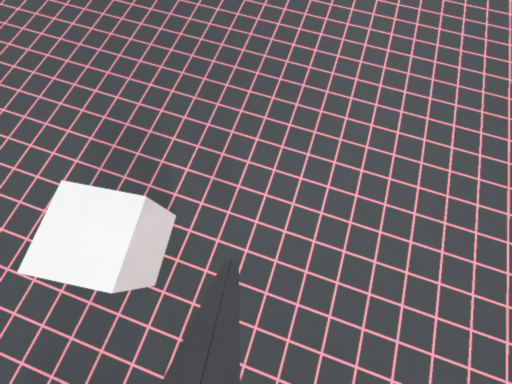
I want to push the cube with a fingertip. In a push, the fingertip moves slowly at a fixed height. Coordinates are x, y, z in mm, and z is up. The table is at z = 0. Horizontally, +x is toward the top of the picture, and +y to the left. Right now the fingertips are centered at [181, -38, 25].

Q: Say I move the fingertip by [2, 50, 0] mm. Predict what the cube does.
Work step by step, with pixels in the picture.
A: The push goes from [232, 262] to [129, 257].
In the picture, it goes mostly left.
The center of mass is at [112, 238]. Projected to the push's height, it's at [107, 237].
The push's line passes below the center of mass.
Pushing left, below the center of mass, turns it clockwise.
Answer: It slides, and turns clockwise by about 10° (seen from above).

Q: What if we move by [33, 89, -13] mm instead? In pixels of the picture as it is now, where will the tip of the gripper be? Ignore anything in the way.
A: [82, 202]

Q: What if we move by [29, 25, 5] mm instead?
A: [181, 200]
